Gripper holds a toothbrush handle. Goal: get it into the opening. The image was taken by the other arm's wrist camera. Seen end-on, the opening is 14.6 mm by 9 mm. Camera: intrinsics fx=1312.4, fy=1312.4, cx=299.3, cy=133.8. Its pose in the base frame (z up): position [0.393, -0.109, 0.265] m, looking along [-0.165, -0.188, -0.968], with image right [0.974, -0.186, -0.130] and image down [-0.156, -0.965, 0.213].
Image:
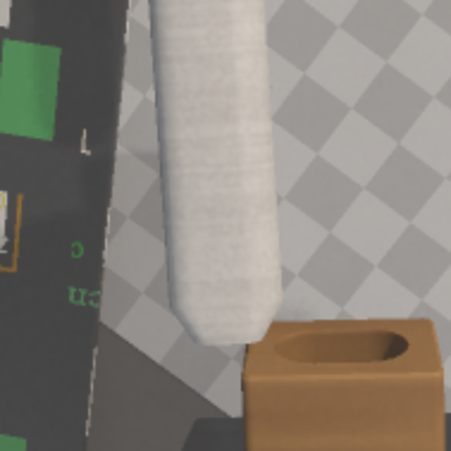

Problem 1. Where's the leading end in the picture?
[228, 340]
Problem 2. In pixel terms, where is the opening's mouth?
[341, 345]
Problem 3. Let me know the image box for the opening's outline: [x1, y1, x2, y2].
[275, 329, 408, 363]
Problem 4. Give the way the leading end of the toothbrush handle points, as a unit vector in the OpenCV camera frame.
[0.06, 1.00, 0.05]
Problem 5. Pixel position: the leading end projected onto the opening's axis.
[341, 329]
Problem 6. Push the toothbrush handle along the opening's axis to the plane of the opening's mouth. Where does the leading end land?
[229, 357]
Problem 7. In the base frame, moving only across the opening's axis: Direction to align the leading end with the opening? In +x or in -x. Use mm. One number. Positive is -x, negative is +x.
-11.6
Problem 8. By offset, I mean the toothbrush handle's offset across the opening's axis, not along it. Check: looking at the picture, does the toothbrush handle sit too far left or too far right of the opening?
Too far left
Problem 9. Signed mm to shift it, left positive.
-12.1 mm
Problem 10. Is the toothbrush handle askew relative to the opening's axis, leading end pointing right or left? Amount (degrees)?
right, 2°
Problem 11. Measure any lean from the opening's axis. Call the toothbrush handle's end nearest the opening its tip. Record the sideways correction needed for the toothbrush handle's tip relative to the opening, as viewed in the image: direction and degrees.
Left, 2°
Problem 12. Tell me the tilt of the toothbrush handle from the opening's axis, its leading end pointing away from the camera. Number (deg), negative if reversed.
-11
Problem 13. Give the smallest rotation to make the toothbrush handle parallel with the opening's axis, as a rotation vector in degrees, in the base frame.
[11, -2, -3]
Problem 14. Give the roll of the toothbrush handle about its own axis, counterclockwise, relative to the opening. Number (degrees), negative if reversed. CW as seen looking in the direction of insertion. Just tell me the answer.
-5
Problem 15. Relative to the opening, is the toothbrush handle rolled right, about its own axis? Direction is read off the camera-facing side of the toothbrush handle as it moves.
no
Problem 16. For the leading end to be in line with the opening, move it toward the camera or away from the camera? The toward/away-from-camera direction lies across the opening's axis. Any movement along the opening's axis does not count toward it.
away
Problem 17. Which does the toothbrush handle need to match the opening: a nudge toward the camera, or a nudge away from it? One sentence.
It needs a nudge away from the camera.
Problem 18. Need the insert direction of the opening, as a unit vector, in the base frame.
[-0.16, -0.99, -0.03]
